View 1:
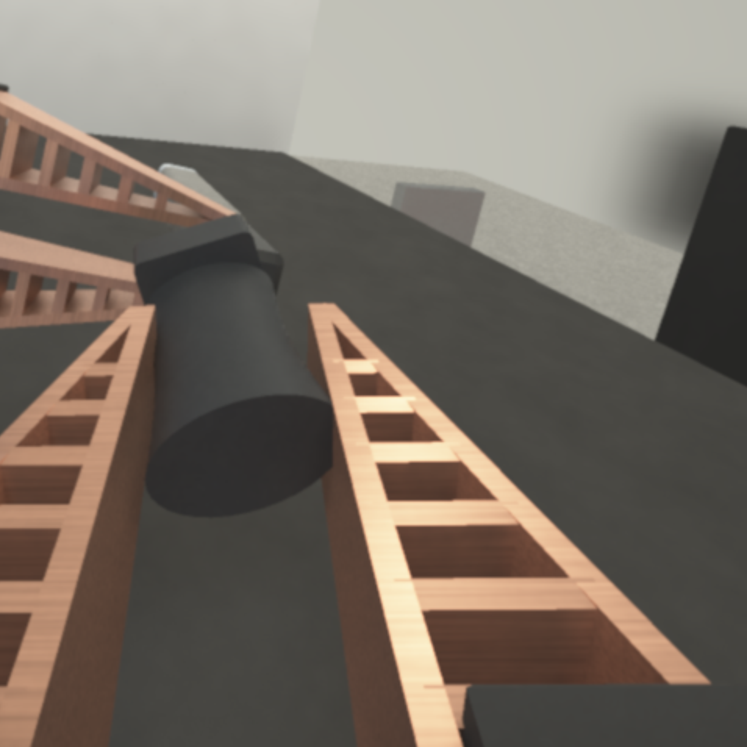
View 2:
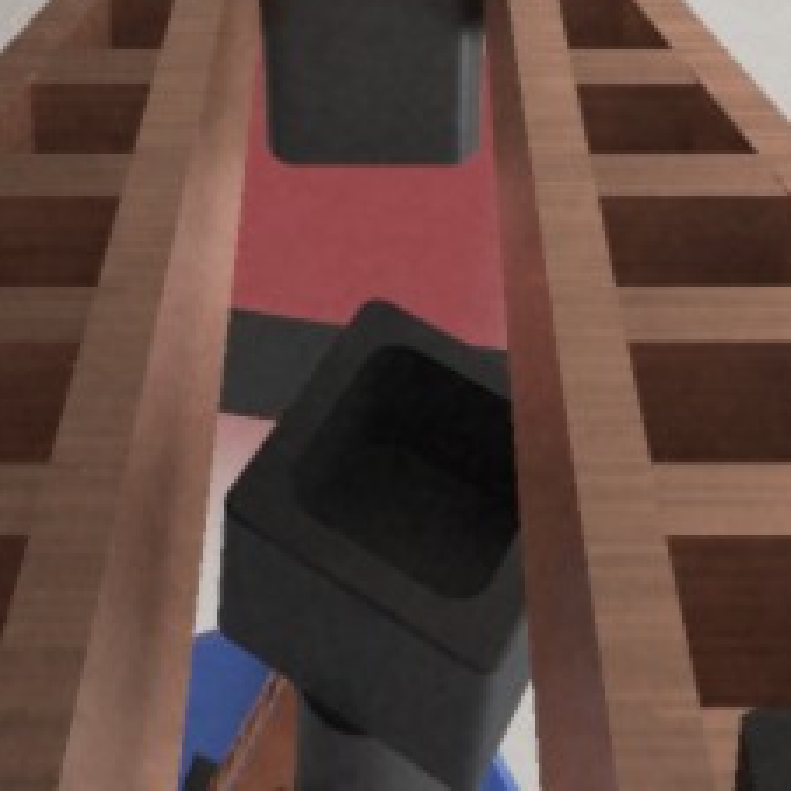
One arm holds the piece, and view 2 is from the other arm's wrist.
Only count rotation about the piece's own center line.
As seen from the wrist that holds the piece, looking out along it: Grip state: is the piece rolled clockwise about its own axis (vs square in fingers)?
no

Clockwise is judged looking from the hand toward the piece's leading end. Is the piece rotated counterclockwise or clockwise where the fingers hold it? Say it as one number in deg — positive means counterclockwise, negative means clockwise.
+14

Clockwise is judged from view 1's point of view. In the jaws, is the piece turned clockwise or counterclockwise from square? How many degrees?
counterclockwise, 14 degrees
